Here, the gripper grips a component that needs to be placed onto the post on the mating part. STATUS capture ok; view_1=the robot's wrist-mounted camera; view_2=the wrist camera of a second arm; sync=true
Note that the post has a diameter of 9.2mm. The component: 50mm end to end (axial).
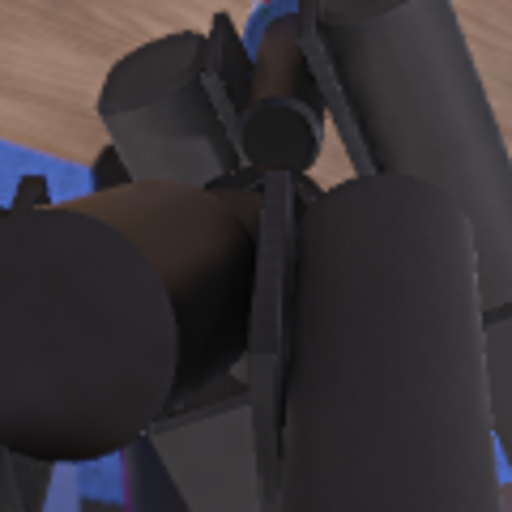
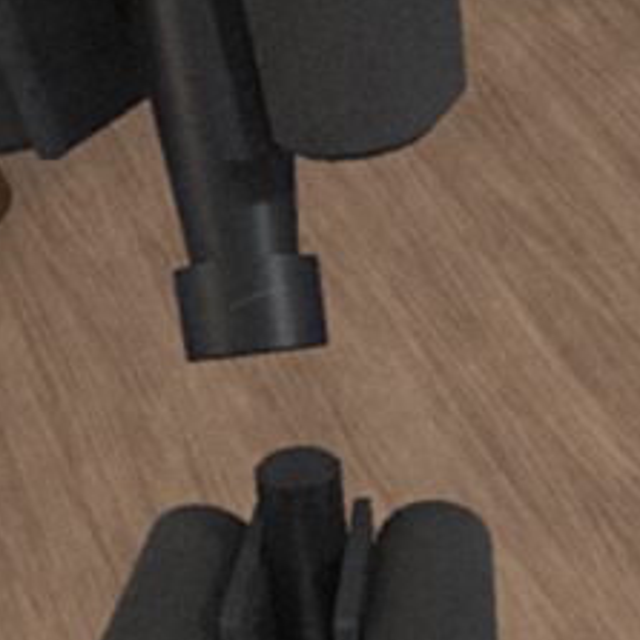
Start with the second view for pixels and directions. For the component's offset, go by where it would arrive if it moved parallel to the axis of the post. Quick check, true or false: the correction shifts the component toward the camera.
False

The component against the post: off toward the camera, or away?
toward the camera

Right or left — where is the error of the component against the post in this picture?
Left

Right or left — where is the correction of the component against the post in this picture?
Right

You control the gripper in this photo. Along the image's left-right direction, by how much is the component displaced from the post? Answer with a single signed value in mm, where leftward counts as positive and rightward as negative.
+2 mm

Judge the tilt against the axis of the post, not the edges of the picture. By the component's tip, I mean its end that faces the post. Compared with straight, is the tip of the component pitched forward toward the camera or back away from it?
The tip is pitched forward toward the camera.

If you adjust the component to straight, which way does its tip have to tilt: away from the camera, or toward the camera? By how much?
Away from the camera, 19 degrees

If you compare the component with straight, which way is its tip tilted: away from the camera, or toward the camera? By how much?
Toward the camera, 19 degrees
